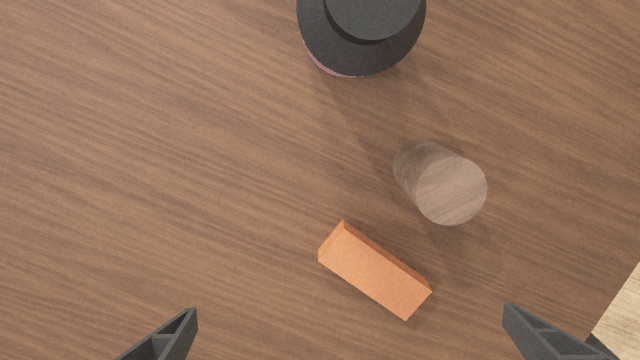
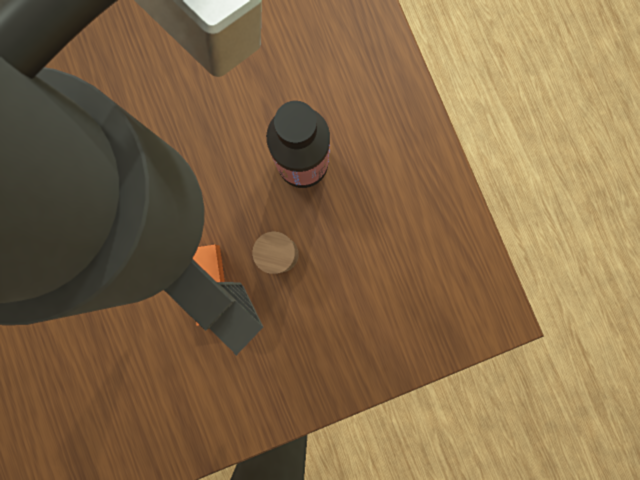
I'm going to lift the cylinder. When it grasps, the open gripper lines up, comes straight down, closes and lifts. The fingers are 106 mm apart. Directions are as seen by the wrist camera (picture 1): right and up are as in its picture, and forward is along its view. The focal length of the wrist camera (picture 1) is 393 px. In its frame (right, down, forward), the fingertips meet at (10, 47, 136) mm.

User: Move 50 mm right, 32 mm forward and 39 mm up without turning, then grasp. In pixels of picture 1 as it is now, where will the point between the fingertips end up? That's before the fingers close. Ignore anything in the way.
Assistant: (461, 199)

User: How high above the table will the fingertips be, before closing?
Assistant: 68 mm

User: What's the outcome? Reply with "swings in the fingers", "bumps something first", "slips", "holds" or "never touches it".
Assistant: never touches it
